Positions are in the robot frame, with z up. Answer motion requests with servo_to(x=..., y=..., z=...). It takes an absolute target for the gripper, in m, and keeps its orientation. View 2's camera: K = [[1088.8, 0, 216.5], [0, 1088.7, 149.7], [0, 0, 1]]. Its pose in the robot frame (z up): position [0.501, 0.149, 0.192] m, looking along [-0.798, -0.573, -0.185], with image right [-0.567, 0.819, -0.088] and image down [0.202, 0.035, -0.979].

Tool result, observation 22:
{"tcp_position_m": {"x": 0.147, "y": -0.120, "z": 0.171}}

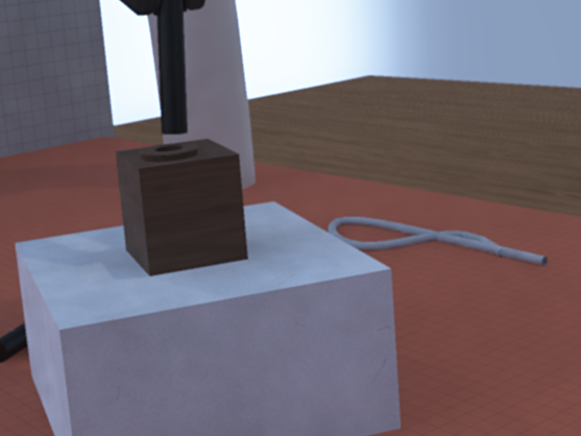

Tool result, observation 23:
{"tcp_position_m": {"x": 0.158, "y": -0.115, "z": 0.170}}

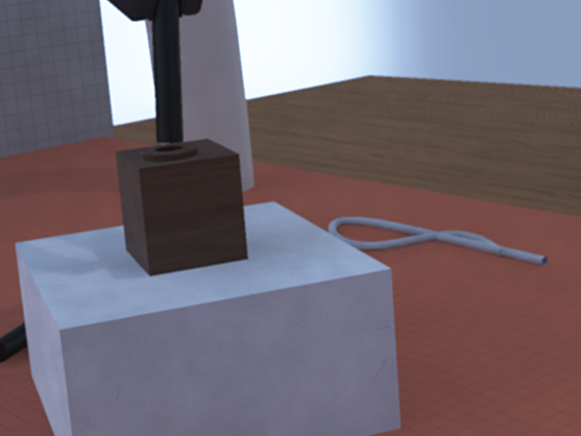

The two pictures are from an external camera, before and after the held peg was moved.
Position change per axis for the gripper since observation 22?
{"x": 0.011, "y": 0.005, "z": -0.001}
